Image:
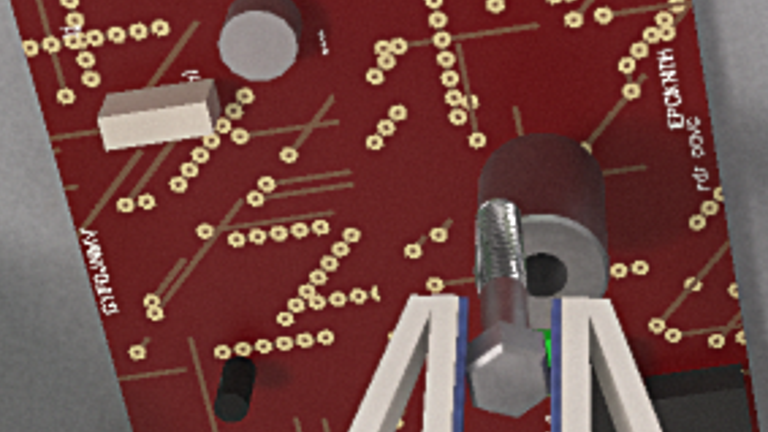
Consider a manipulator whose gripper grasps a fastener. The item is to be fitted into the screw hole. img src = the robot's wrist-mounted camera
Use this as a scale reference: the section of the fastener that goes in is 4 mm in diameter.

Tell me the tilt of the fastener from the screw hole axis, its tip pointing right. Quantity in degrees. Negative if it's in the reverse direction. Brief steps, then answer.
Tip at (498, 216)
20 mm back along its center line: (508, 369)
If it were straight, that would be at (493, 363)
The difference has a component of 15.2 px right
At about 13.03 px/mm, that's 15.2 / 13.03 = 1.2 mm
Its tail end leans asin(1.2 / 20) = 3° that way, so its tip points left
Final answer: -3
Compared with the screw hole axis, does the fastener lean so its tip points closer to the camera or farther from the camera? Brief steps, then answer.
Tip at (498, 216)
20 mm back along its center line: (508, 369)
If it were straight, that would be at (493, 363)
The difference has a component of 6.8 px farther from the camera
At about 10.92 px/mm, that's 6.8 / 10.92 = 0.6 mm
Its tail end leans asin(0.6 / 20) = 2° that way, so its tip points closer to the camera
Final answer: closer
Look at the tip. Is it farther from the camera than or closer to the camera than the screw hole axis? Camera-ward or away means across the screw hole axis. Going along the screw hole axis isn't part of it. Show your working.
Tip at (498, 216), screw hole at (541, 275)
Gap along the axis ≈ 1.3 mm
Pushed straight in, it lands at (498, 207)
Its miss has a component of 66.9 px closer to the camera
Scale that way ≈ 9.82 px/mm
Offset = 66.9 / 9.82 = 6.8 mm
Final answer: closer
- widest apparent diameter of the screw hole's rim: 52 px
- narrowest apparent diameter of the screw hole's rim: 44 px
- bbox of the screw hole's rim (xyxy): [515, 252, 567, 297]
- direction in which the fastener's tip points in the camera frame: [-0.07, -0.36, 0.93]
